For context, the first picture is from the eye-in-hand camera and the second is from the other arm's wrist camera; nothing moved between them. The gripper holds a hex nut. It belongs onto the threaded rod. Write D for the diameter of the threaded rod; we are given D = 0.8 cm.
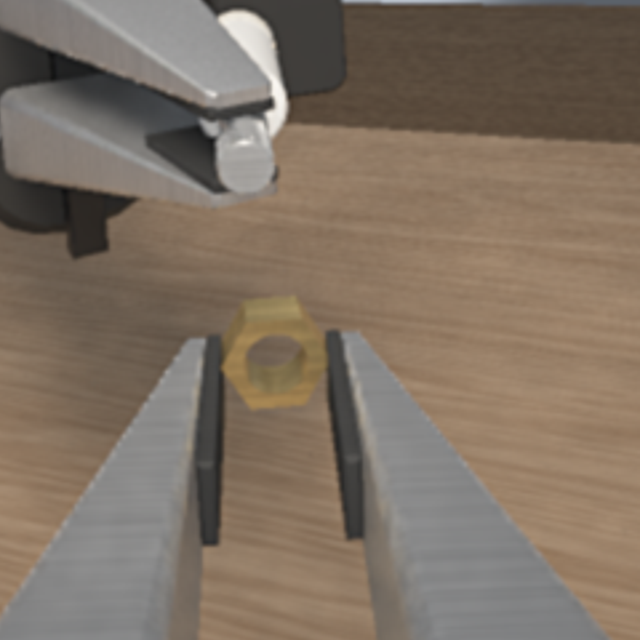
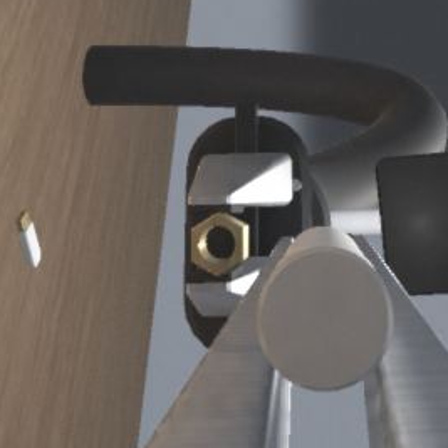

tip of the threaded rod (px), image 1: (245, 168)
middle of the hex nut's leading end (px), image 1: (271, 338)
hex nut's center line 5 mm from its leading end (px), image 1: (274, 357)
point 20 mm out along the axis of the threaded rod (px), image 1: (249, 228)
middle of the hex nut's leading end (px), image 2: (217, 244)
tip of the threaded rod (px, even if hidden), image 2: (322, 251)
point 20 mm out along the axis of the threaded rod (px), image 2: (322, 244)
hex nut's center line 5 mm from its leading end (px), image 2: (221, 242)
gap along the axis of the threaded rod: 0.1 cm
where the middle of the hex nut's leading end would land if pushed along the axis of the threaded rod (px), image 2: (216, 244)
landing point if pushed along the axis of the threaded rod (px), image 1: (271, 336)
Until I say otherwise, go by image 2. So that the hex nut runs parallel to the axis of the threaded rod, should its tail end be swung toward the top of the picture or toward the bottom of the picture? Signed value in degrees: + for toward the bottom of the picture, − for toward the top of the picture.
2
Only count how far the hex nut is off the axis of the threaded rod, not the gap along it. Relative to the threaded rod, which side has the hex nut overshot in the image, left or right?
Left
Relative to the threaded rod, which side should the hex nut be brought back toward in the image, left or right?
Right
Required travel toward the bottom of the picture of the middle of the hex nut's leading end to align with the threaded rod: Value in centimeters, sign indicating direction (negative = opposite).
0.2
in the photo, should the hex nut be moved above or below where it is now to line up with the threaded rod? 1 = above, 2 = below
2
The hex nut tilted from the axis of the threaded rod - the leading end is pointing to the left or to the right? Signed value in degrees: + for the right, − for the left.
-1
